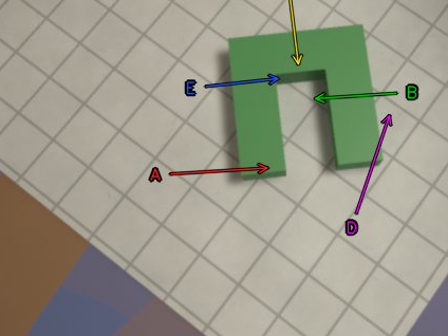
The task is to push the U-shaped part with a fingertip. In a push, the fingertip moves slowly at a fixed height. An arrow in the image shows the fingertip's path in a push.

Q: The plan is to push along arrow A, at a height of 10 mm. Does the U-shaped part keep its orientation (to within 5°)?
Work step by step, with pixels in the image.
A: The push goes from (170, 173) to (267, 168).
In the image, it goes mostly right.
The center of mass is at (302, 95).
The push's line passes below the center of mass.
Pushing right, below the center of mass, turns it counterclockwise.
Answer: No
